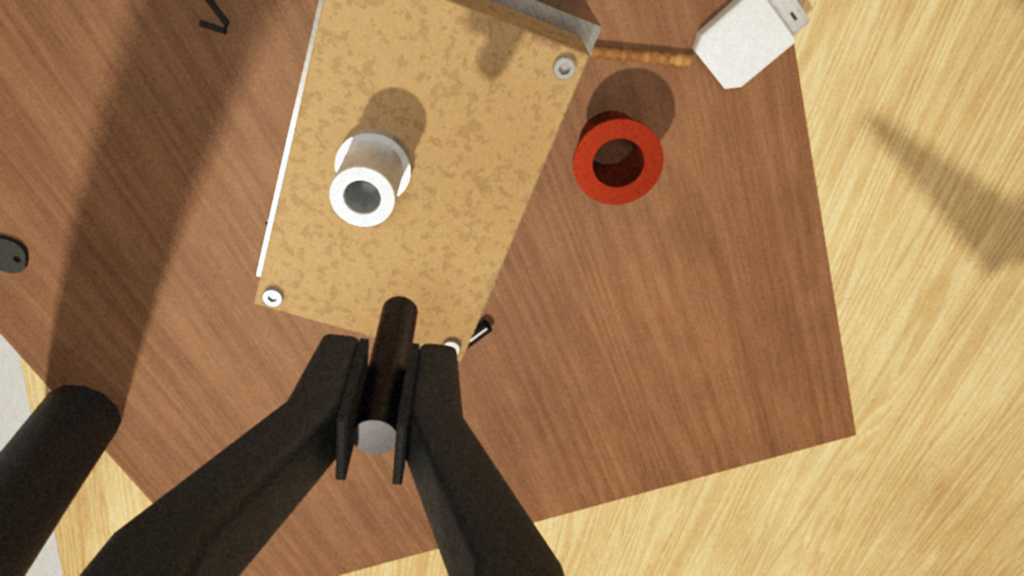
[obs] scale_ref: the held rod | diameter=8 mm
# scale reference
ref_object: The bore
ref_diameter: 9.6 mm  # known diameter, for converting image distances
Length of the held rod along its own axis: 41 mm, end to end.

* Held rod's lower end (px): (399,311)
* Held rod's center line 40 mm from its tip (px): (375,434)
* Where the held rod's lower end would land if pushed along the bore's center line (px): (416,228)
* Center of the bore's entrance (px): (362,197)
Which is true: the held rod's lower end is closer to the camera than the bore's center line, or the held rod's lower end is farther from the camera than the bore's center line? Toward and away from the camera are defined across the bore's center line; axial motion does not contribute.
Farther
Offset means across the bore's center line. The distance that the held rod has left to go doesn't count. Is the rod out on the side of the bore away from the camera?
Yes
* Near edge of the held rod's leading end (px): (404,296)
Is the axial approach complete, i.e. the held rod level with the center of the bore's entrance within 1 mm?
No
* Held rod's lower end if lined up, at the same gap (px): (332,276)
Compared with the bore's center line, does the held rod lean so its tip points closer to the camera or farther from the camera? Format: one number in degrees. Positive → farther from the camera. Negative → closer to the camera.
0
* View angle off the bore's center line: 26°
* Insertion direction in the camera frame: [-0.03, -0.51, 0.86]
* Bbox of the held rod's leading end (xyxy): [382, 296, 417, 326]
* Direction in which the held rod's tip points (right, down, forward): [-0.03, -0.51, 0.86]
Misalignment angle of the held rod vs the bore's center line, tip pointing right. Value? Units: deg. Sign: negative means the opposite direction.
0
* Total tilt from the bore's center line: 0°
